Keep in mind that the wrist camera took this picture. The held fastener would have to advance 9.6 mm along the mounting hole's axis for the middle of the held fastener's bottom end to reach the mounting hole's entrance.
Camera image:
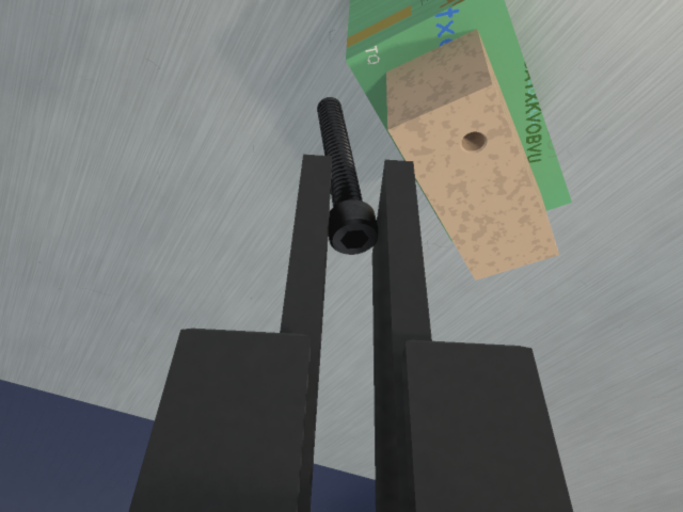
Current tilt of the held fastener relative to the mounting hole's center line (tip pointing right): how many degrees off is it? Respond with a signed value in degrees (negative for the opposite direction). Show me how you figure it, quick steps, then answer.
Tip at (329, 107)
30 mm back along its center line: (345, 191)
If it were straight, that would be at (320, 191)
The difference has a component of 24.2 px right
At about 5.02 px/mm, that's 24.2 / 5.02 = 4.8 mm
Its rear end leans asin(4.8 / 30) = 9° that way, so its tip points left
Answer: -9

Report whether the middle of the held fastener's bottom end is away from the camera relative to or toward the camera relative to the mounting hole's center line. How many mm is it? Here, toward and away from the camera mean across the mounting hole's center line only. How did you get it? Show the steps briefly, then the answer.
Tip at (329, 107), mounting hole at (473, 142)
Gap along the axis ≈ 9.6 mm
Pushed straight in, it lands at (331, 85)
Its miss has a component of 69.8 px toward the camera
Scale that way ≈ 3.37 px/mm
Offset = 69.8 / 3.37 = 20.7 mm
Answer: 20.7 mm toward

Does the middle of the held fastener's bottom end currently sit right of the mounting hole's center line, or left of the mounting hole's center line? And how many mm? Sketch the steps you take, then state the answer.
Tip at (329, 107), mounting hole at (473, 142)
Gap along the axis ≈ 9.6 mm
Pushed straight in, it lands at (331, 85)
Its miss has a component of 138.0 px left
Scale that way ≈ 3.94 px/mm
Offset = 138.0 / 3.94 = 35.0 mm
Answer: 35.0 mm left

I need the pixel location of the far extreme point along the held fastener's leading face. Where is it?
(331, 117)

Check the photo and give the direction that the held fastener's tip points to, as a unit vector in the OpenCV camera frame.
[-0.13, -0.73, 0.67]
